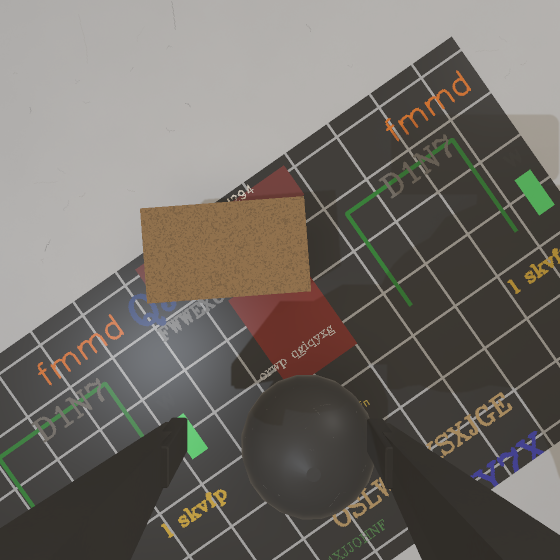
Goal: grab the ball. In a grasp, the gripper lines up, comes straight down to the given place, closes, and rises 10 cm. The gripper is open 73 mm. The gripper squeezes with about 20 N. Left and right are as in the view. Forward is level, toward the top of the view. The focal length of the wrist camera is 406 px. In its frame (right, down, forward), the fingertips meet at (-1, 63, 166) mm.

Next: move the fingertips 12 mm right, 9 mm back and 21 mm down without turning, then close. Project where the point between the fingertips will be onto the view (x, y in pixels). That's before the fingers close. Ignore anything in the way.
(303, 437)

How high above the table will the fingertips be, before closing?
39 mm

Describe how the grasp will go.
It's held firmly, and lifts cleanly.
